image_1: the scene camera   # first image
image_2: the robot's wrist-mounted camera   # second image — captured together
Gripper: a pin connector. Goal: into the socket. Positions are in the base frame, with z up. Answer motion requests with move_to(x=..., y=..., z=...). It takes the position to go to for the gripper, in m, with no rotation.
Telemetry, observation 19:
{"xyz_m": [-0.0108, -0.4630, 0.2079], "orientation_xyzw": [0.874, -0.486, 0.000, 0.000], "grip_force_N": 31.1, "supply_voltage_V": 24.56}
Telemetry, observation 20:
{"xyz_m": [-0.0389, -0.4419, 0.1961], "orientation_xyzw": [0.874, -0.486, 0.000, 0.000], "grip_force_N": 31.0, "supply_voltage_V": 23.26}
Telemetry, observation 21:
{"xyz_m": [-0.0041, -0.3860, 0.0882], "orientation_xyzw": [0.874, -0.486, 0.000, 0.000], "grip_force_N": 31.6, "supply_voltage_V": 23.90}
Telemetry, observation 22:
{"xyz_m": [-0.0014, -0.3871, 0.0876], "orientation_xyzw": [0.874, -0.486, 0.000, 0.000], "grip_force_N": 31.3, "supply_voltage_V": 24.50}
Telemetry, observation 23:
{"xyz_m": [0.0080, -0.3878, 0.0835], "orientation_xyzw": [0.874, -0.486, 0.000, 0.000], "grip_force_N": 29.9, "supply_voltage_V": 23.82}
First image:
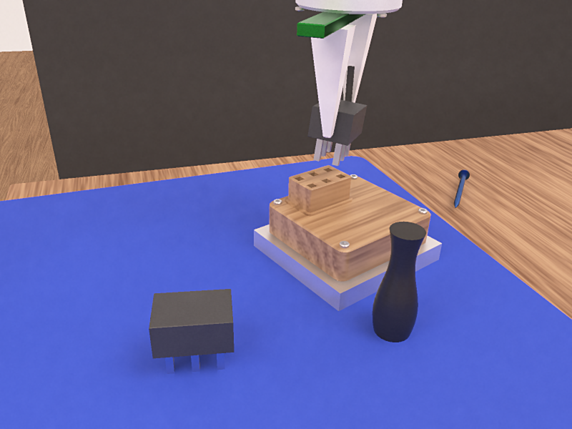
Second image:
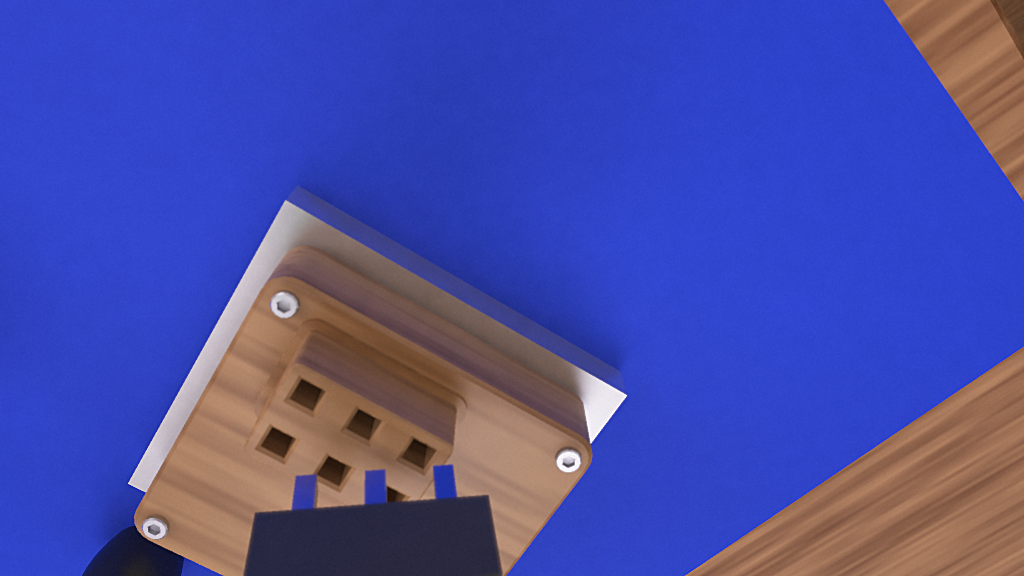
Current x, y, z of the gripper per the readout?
[0.0080, -0.3878, 0.0835]
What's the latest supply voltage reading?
23.82 V
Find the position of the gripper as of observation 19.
[-0.0108, -0.4630, 0.2079]
